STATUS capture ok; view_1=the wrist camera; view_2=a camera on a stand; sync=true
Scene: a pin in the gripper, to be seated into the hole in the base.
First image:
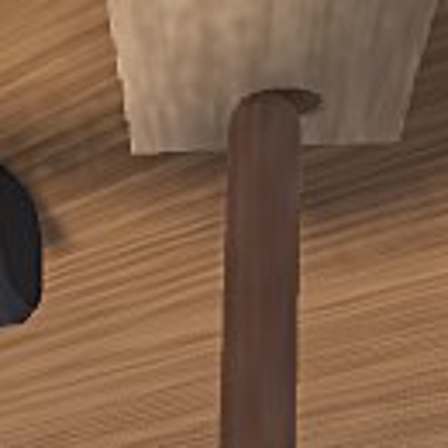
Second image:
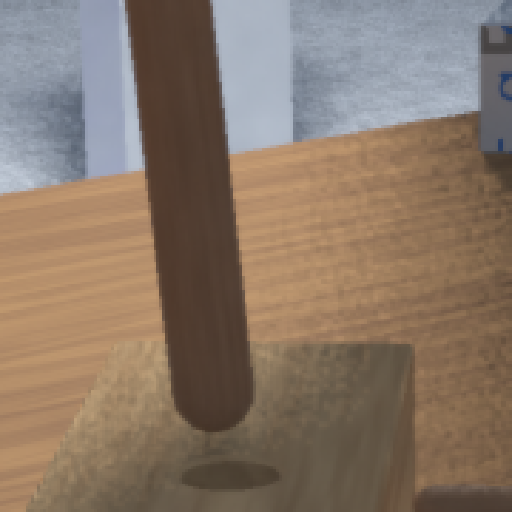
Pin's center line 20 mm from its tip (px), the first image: (261, 286)
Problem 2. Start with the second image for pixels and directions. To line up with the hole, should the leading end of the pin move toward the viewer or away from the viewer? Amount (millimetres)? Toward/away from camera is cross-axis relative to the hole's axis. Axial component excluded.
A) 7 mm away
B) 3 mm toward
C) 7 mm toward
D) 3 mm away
C
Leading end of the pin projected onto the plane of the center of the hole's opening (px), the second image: (218, 447)
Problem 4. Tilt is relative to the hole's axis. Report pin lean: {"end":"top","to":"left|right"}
{"end":"top","to":"left"}
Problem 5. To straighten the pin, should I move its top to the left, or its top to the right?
Top to the right
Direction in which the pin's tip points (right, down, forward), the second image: [0.09, 0.94, 0.33]
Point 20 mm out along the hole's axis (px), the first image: (293, 288)
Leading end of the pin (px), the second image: (217, 429)
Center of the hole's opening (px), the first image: (280, 106)
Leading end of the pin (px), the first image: (265, 97)
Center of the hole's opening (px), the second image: (230, 472)
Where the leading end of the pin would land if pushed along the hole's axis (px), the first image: (264, 82)
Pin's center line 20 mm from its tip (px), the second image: (192, 206)
